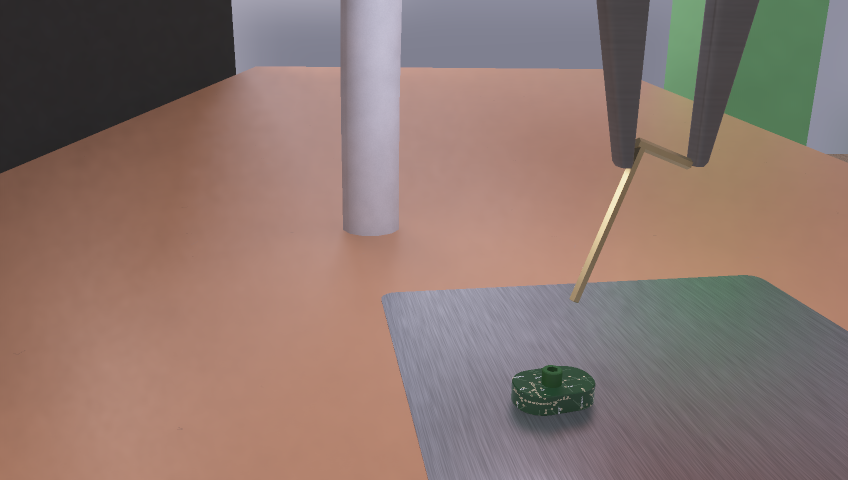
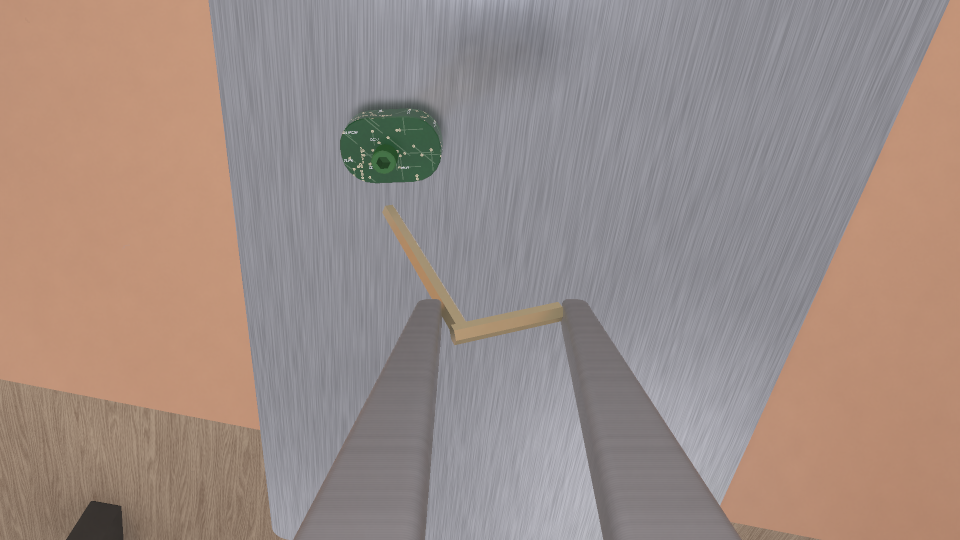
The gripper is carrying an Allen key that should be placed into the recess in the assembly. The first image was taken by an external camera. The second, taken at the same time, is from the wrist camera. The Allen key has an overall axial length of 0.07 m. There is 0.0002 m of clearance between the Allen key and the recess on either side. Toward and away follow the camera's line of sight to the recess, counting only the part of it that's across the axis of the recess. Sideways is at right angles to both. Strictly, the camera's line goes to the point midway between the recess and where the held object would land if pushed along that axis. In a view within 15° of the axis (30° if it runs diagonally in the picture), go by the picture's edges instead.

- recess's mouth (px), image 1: (552, 369)
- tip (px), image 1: (573, 300)
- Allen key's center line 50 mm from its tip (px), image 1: (623, 186)
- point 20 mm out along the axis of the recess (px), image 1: (555, 325)
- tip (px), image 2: (389, 210)
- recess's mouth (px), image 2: (383, 162)
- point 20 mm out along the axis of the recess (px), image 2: (373, 187)
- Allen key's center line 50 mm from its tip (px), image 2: (438, 292)
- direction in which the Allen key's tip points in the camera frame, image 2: [-0.35, -0.47, 0.81]
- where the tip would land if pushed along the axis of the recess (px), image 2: (402, 169)
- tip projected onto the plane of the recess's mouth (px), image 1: (568, 370)
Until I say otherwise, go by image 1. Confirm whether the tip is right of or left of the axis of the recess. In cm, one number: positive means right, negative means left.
0.7
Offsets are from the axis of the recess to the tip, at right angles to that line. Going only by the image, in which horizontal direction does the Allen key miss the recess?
Rightward
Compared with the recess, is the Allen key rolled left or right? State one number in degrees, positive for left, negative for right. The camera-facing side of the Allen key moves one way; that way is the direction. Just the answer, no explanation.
3
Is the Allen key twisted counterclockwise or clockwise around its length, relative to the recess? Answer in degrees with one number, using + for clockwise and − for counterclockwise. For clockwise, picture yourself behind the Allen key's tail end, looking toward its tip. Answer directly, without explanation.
3
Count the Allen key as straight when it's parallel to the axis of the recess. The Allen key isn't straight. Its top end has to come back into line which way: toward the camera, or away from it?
toward
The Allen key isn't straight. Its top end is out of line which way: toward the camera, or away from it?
away
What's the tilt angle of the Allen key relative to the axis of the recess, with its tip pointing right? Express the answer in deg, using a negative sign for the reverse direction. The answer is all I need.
-19
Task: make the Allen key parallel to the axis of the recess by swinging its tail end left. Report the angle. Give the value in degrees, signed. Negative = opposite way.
19
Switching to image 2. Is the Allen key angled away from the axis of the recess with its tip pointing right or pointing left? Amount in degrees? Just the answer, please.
left, 20 degrees
